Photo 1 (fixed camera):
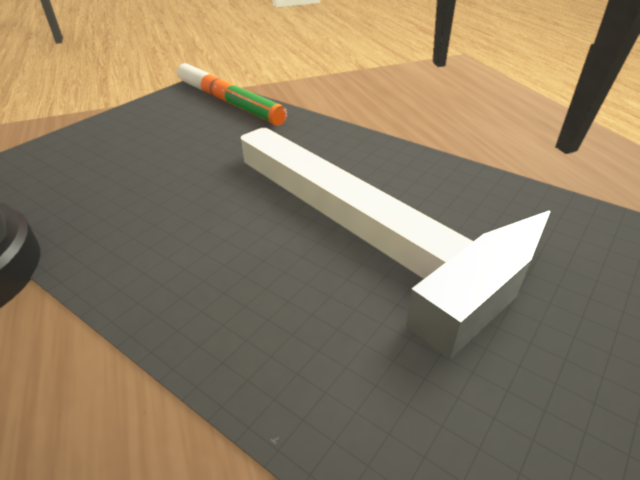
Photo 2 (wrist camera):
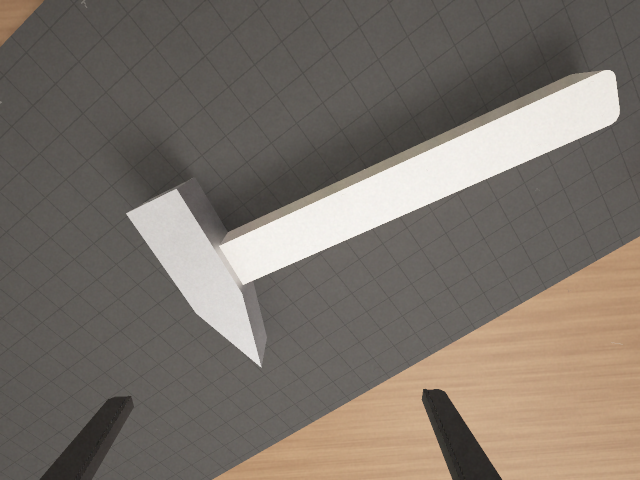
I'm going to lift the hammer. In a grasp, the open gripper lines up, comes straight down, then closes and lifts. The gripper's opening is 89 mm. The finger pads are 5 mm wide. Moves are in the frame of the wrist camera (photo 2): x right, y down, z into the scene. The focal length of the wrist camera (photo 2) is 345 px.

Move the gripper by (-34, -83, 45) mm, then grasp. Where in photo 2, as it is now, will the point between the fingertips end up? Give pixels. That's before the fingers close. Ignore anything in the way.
(212, 161)

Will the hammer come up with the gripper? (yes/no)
no
